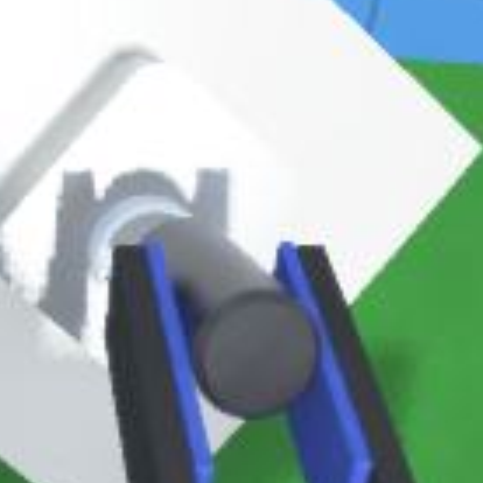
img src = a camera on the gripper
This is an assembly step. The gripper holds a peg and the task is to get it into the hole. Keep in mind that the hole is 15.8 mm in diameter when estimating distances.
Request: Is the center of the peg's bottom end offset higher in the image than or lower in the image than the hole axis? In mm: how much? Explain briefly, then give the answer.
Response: Tip at (183, 267), hole at (154, 262)
Gap along the axis ≈ 21.0 mm
Pushed straight in, it lands at (157, 236)
Its miss has a component of 25.8 px up in the image
Scale that way ≈ 6.37 px/mm
Offset = 25.8 / 6.37 = 4.1 mm
Answer: Higher, 4.1 mm

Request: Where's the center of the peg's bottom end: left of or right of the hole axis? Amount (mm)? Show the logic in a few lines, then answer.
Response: Tip at (183, 267), hole at (154, 262)
Gap along the axis ≈ 21.0 mm
Pushed straight in, it lands at (157, 236)
Its miss has a component of 1.9 px right
Scale that way ≈ 6.37 px/mm
Offset = 1.9 / 6.37 = 0.3 mm
Answer: Right, 0.3 mm

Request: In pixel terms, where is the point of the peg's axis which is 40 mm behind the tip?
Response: (250, 347)

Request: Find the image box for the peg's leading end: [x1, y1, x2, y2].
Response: [139, 223, 226, 311]

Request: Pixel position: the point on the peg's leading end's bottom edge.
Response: (181, 311)

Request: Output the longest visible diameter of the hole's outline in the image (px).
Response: 103 px

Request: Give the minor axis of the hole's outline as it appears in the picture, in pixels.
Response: 97 px

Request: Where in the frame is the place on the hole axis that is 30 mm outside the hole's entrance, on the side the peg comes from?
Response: (192, 312)
